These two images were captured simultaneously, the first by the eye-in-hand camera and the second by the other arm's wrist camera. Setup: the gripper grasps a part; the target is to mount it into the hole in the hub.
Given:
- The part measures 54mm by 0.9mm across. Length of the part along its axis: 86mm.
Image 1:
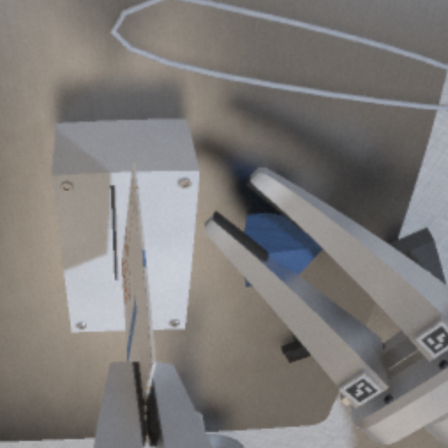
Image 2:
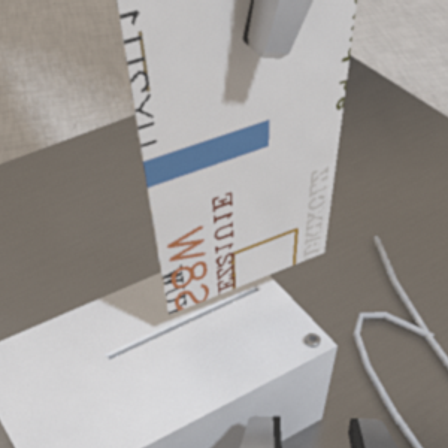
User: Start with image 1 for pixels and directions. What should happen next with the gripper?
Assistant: Swing the part's tail end 2° toward the camera, pivoting on its tip. Roll it 5° counterclockwise, as seen from its tail end. Move the part 6 mm left and 20 mm away from the camera. Then slide it straight in.
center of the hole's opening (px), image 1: [114, 236]
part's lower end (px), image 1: [127, 217]
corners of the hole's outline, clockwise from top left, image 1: [110, 187], [114, 187], [117, 279], [114, 279]
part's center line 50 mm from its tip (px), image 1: [136, 318]
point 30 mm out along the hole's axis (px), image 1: [116, 288]
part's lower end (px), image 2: [248, 282]
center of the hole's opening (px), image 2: [186, 320]
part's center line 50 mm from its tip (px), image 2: [247, 131]
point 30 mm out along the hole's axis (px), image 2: [179, 245]
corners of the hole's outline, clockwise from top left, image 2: [110, 353], [254, 287], [256, 289], [112, 357]
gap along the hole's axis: 11 mm
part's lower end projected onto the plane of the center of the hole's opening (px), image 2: [247, 306]
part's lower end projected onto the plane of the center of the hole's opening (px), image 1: [126, 200]
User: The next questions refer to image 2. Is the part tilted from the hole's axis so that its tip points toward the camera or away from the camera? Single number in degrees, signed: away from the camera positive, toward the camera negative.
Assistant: 2
